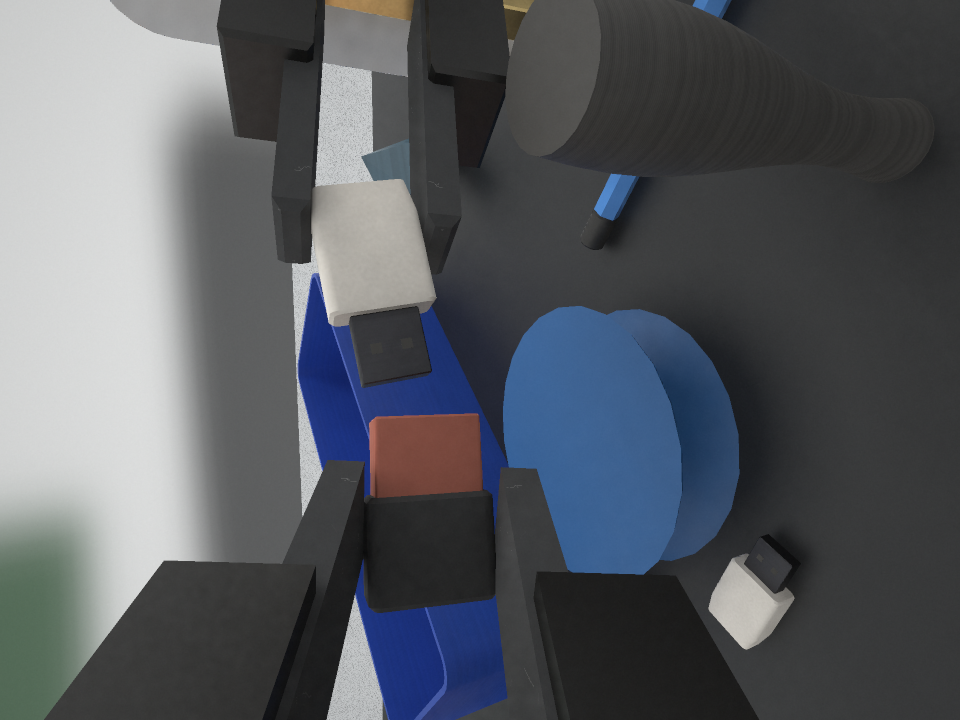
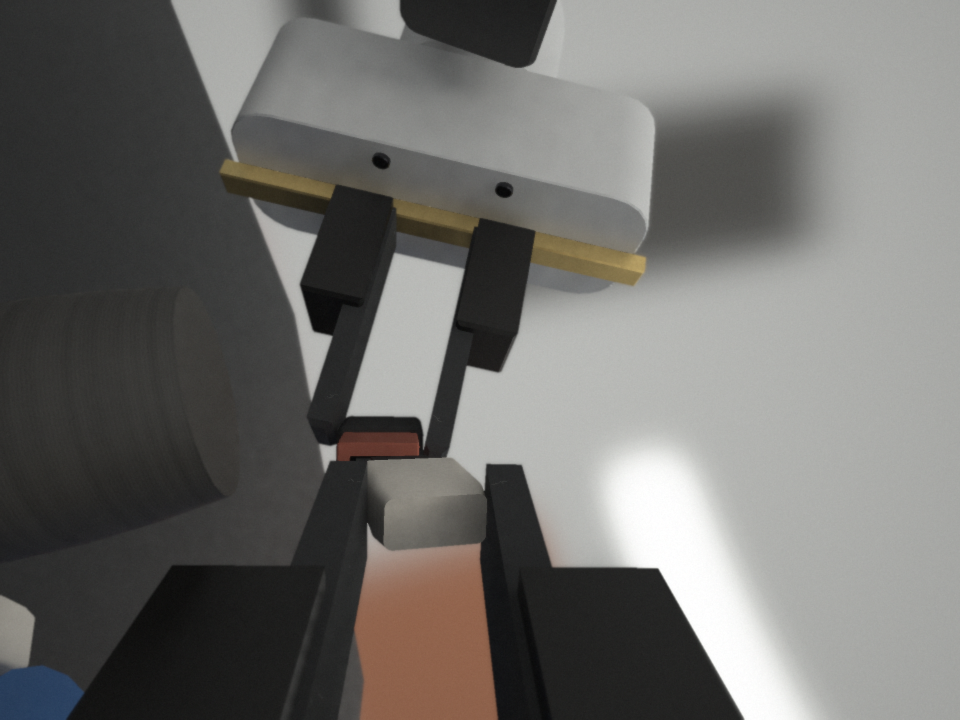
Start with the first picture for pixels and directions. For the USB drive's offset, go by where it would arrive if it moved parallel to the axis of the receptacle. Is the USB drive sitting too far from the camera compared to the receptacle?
No
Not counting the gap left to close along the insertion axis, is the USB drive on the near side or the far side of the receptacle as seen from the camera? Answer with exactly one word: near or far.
near
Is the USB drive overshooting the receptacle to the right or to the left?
left
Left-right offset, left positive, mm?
4.3 mm
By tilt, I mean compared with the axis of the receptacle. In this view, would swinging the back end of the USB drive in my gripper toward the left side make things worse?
Yes
